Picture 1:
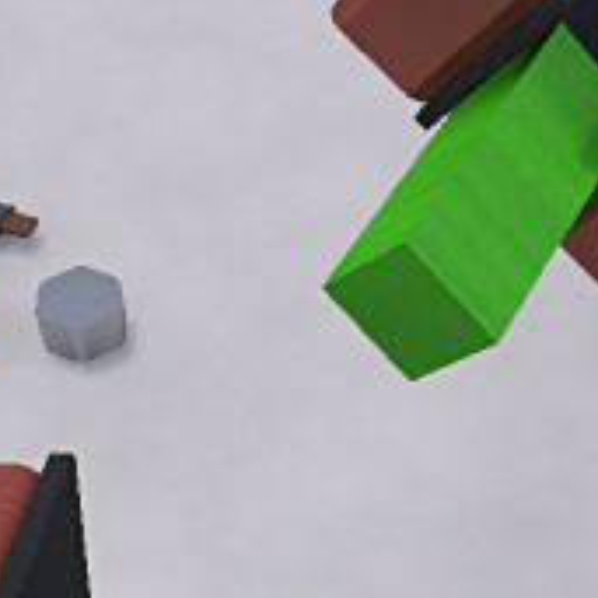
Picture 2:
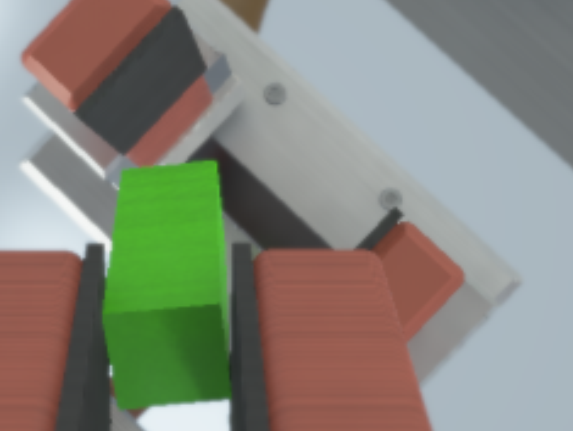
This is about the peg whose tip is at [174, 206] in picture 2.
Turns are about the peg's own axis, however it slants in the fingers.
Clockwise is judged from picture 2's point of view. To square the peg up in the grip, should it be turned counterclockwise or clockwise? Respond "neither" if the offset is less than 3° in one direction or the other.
Clockwise
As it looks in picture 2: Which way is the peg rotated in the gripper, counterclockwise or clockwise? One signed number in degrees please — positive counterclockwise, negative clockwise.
6
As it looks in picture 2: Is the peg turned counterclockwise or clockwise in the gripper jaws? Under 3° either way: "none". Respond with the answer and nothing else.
Counterclockwise
